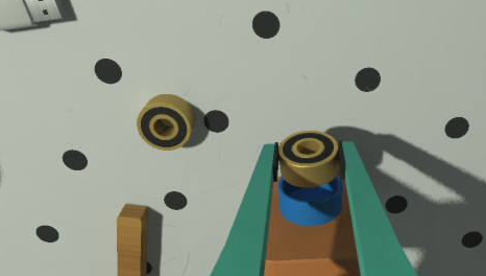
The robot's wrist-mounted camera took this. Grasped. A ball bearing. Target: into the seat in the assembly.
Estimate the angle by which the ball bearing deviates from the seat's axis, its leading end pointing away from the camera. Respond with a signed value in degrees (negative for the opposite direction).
+7

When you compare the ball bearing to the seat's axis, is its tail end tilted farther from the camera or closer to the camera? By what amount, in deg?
closer, 7 degrees

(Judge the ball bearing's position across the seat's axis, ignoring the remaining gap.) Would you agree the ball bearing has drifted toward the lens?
Yes

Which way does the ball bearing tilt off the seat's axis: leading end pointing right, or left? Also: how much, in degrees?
right, 2 degrees

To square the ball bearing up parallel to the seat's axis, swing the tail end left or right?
right

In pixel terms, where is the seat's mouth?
(310, 183)

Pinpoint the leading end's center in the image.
(309, 167)

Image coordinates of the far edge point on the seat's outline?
(309, 168)

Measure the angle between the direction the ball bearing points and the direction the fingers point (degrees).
83 degrees

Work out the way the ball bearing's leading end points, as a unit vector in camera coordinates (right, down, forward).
[0.06, 0.83, 0.56]

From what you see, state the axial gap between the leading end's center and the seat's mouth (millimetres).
11.7 mm

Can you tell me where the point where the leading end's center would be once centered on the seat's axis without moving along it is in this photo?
(309, 160)

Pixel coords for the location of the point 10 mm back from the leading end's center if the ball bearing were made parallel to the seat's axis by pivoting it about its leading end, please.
(309, 146)

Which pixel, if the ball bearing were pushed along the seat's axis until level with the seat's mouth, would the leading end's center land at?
(310, 191)
